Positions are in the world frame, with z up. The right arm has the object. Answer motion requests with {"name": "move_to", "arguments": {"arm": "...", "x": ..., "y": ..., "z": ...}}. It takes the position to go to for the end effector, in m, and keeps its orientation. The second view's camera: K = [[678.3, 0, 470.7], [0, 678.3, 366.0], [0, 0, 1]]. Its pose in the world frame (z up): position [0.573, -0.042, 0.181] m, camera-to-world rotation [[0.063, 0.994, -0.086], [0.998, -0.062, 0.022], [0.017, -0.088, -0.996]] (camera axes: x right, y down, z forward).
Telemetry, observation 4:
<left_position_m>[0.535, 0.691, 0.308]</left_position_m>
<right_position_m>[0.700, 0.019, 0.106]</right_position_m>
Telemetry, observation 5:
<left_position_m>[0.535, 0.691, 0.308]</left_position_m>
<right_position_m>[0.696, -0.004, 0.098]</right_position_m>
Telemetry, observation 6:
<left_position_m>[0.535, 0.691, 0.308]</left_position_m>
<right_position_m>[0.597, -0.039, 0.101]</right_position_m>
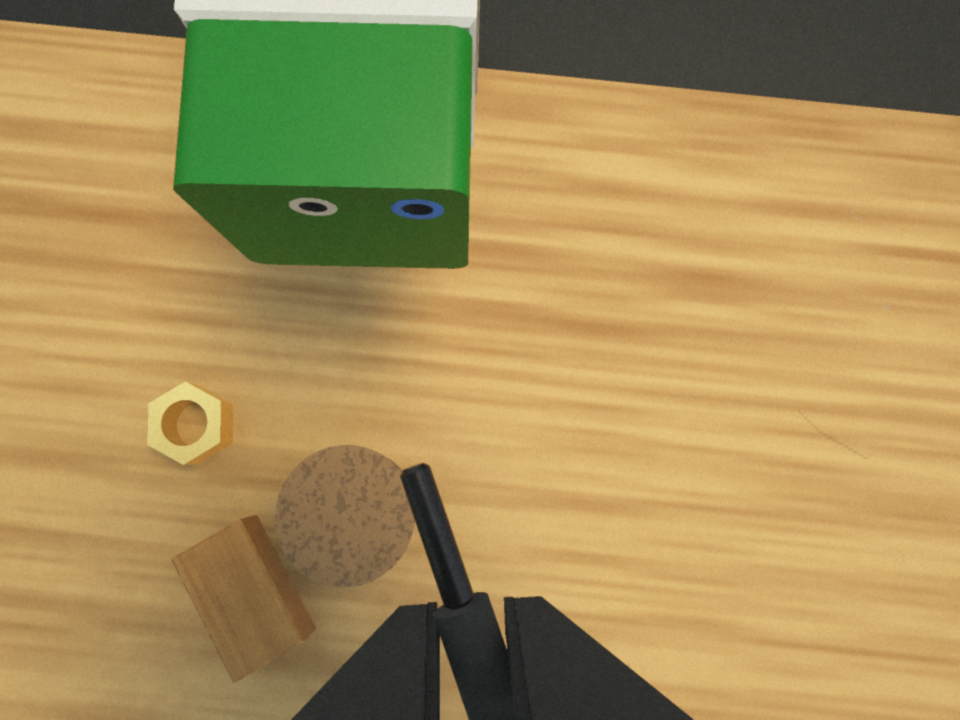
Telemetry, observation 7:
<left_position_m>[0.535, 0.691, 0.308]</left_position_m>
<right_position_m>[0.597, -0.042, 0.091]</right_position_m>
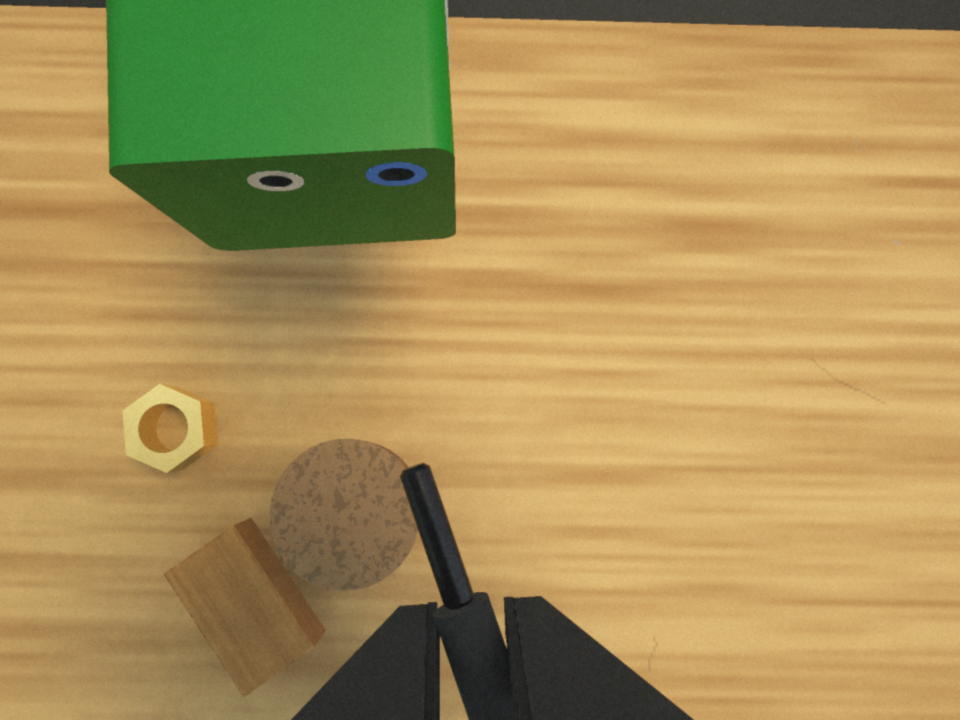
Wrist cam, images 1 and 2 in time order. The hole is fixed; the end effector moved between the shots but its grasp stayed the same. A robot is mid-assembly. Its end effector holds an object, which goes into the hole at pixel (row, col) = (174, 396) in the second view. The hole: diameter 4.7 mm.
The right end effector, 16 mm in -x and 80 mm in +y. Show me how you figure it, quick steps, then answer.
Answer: Now at [0.597, -0.042, 0.091]
Move by [-0.016, 0.080, 0.000]
x: 0.597 - 0.016 = 0.581
y: -0.042 + 0.080 = 0.038
z: 0.091 + 0.000 = 0.091
Answer: {"name": "move_to", "arguments": {"arm": "right", "x": 0.581, "y": 0.038, "z": 0.091}}
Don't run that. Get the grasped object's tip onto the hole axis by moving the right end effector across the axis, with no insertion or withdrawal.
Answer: {"name": "move_to", "arguments": {"arm": "right", "x": 0.597, "y": -0.042, "z": 0.092}}
